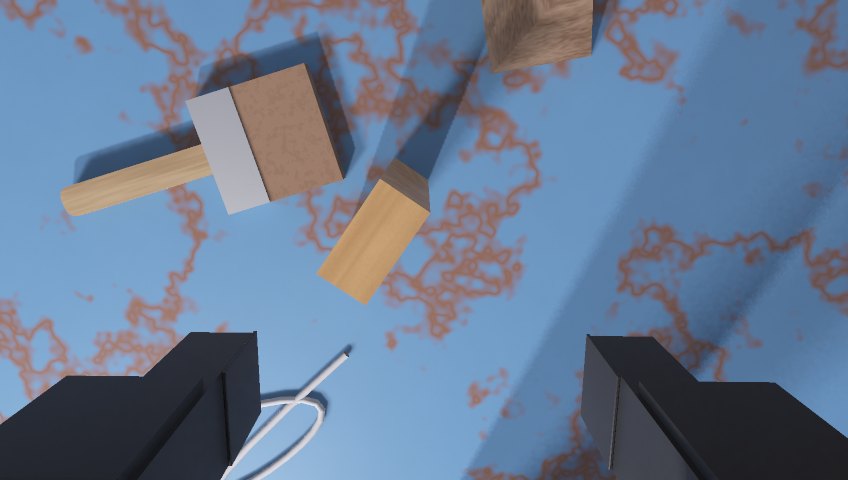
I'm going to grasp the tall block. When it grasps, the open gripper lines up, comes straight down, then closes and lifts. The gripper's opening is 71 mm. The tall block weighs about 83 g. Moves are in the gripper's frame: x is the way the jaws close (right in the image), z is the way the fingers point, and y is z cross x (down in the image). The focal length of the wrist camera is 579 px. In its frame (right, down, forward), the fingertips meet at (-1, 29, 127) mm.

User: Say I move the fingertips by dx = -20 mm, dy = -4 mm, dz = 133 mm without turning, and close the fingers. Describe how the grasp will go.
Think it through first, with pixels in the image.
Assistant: Open fingertips: (296, 232) and (457, 234)
Their height above the table: 99 mm
Way in: clear.
The fingers overlap it by 18 mm from their tips.
Width at the pads: 42 mm
Once gripped, the pads press on it head-on.
Weight: about 83 g
Center of mass: (382, 218), 1 mm horizontally from the middle of where it's gripped
The pads can hold that.
Answer: It's held firmly, and lifts cleanly.
